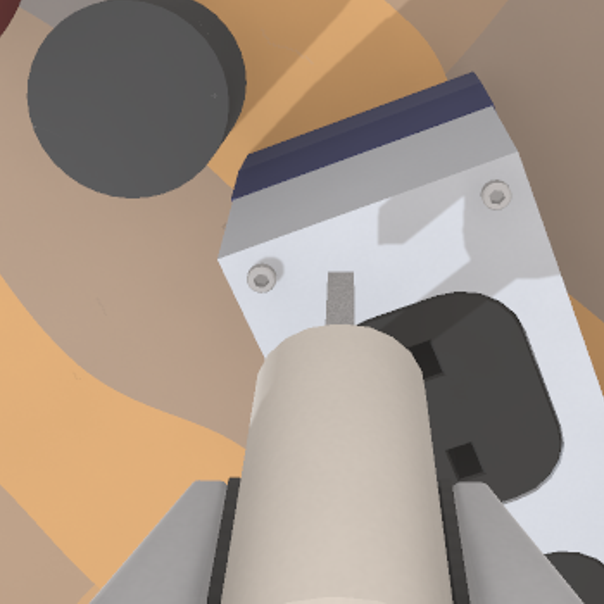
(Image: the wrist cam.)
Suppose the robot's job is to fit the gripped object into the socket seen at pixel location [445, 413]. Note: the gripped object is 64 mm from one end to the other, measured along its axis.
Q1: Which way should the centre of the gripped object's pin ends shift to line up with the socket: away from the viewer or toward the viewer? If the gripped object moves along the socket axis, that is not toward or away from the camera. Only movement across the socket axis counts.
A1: away
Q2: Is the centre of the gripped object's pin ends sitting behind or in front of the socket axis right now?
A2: in front
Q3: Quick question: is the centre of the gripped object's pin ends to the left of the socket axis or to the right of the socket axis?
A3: left
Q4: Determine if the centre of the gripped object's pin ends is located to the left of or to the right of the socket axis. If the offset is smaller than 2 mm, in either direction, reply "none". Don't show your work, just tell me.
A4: left
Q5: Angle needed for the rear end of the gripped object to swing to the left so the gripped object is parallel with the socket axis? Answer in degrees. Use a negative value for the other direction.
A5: -1
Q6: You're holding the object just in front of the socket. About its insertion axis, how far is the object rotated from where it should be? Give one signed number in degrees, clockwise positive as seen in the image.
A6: +20°
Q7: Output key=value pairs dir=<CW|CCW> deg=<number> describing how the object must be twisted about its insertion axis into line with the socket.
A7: dir=CCW deg=20
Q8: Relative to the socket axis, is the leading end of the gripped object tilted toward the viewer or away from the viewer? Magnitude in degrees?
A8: toward, 1°
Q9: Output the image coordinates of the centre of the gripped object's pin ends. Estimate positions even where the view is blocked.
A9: (342, 348)
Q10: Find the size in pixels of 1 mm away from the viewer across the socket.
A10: 4.9
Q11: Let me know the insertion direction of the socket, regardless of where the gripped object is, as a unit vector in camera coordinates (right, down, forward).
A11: [-0.02, -0.29, 0.96]
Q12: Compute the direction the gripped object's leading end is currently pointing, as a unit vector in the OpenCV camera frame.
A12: [-0.01, -0.31, 0.95]
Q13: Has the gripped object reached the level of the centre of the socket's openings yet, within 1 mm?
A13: no
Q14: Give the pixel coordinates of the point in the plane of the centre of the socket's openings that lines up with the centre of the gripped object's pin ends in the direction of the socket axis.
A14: (342, 326)
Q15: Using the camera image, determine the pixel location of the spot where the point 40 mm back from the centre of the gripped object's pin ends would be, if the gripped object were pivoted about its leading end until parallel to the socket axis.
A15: (345, 553)
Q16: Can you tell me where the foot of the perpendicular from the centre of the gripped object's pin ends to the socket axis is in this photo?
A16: (450, 438)
